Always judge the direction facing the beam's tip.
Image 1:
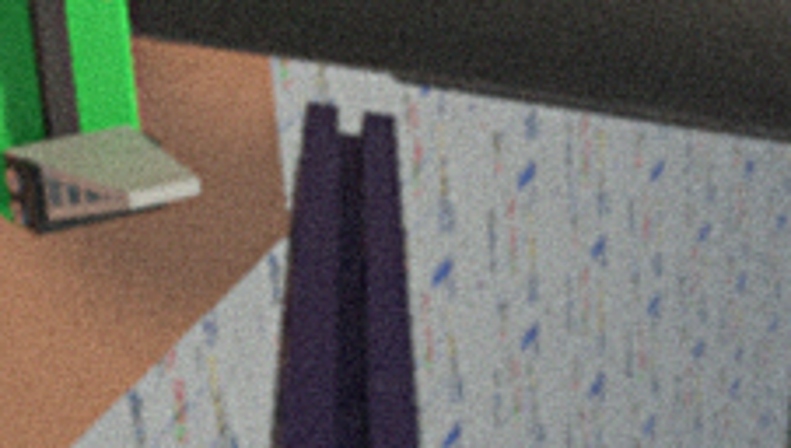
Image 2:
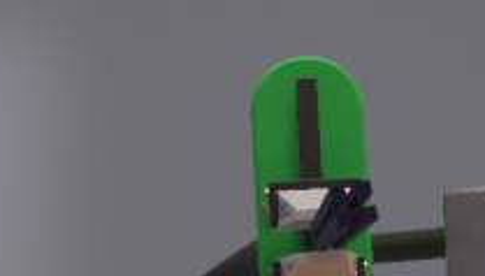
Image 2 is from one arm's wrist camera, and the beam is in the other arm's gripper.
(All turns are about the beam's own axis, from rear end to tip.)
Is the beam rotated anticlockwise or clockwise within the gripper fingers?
Anticlockwise
